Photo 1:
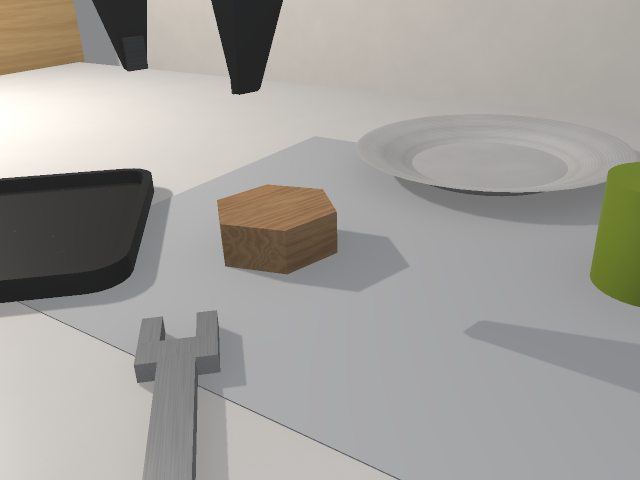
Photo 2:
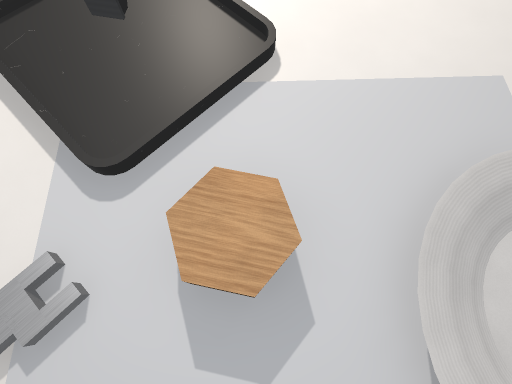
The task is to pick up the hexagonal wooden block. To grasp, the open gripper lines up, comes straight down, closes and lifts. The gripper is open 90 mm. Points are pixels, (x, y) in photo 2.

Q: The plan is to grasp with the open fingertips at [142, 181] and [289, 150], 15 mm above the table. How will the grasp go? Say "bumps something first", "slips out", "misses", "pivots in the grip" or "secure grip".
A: misses
